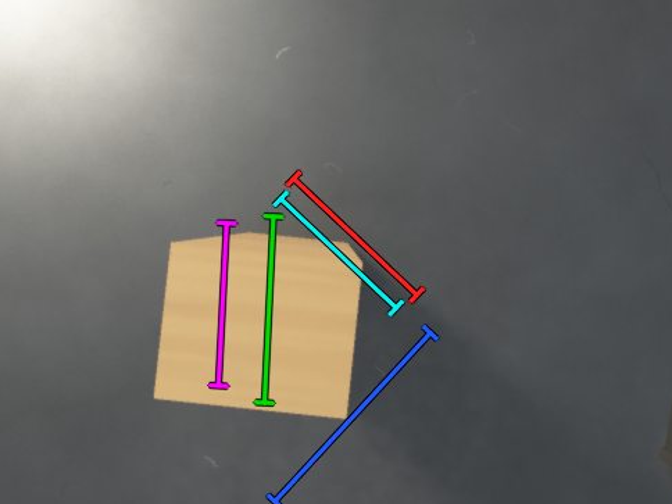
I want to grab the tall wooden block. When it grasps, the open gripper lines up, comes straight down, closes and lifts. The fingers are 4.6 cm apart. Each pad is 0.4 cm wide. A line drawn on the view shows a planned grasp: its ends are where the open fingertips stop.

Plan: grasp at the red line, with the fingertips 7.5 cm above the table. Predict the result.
It slips out as the fingers close.
